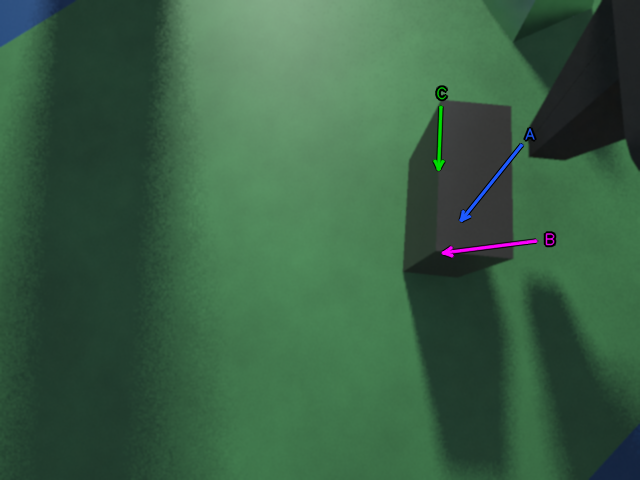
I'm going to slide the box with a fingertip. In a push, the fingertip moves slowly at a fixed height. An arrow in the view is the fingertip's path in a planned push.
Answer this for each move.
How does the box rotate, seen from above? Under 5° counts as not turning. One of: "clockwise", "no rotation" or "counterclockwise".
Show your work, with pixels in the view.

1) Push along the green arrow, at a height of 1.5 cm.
Center of mass: (450, 199)
Path: (440, 107) to (438, 169)
Looking along the push, its line passes 0.2 cm right of the center of mass.
That leaves almost no lever to turn it.
Answer: no rotation
